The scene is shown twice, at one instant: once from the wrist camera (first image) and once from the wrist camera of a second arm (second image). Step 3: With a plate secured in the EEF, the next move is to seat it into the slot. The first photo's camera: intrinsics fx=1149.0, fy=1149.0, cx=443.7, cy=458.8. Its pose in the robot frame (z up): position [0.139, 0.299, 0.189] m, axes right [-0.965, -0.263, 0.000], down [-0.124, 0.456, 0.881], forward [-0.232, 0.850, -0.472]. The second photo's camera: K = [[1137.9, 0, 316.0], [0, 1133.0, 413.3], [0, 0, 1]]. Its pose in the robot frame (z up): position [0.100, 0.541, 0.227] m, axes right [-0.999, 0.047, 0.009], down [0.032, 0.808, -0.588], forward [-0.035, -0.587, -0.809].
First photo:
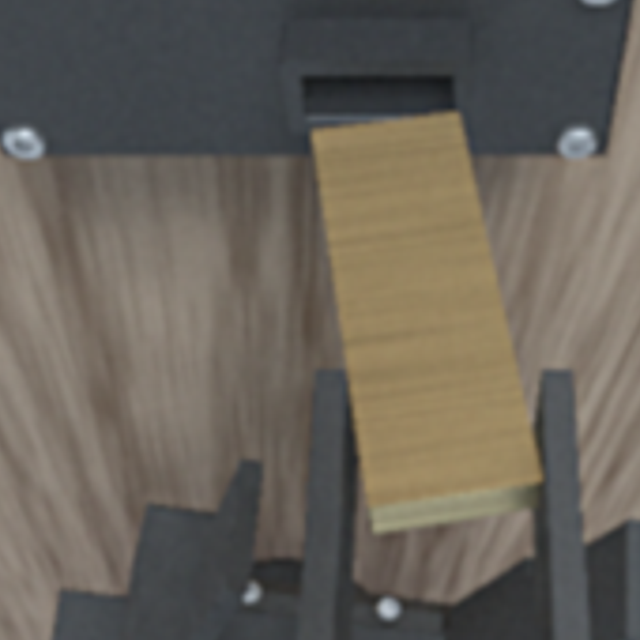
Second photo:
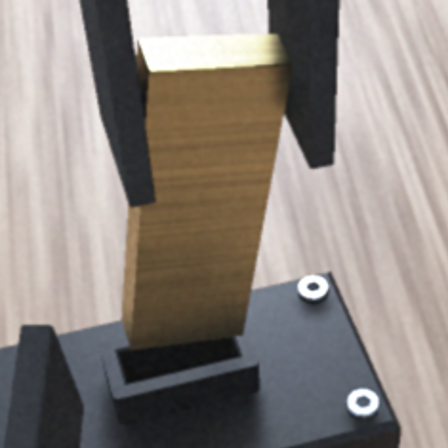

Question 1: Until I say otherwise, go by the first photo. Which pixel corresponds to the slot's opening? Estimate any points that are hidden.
(378, 98)
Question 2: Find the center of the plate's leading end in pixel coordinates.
(386, 138)
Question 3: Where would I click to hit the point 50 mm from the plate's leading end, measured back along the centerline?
(447, 464)
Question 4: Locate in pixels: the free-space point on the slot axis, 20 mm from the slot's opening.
(374, 211)
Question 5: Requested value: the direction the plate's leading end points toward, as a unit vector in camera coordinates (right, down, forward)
[-0.16, -0.88, 0.45]
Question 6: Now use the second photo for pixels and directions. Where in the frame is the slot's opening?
(178, 353)
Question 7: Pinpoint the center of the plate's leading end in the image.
(182, 328)
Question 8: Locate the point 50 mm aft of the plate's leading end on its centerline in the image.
(211, 87)
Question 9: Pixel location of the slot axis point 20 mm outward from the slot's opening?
(167, 275)
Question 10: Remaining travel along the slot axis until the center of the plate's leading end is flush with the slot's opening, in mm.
6.9 mm
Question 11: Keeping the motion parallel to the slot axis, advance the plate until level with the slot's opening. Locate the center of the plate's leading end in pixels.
(185, 353)
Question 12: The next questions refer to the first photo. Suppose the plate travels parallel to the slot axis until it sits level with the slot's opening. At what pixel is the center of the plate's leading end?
(387, 101)
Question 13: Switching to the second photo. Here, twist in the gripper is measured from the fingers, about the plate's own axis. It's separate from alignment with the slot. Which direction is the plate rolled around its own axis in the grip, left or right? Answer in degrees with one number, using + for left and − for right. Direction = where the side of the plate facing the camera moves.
0
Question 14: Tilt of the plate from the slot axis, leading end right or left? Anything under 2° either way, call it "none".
Left
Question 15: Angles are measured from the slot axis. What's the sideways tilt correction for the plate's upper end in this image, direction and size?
Left, 10°
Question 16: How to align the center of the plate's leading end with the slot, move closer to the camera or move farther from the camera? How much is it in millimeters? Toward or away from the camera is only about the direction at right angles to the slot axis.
Farther, 0.3 mm
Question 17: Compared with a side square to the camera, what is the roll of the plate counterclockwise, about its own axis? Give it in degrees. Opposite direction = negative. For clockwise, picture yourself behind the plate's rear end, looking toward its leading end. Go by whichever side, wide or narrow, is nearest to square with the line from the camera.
19
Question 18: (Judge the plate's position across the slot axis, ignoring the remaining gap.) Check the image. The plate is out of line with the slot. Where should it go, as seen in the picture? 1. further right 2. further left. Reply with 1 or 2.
2
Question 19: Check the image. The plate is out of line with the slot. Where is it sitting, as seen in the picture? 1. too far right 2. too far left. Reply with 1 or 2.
1
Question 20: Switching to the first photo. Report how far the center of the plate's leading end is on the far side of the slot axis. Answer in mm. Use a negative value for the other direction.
0.4
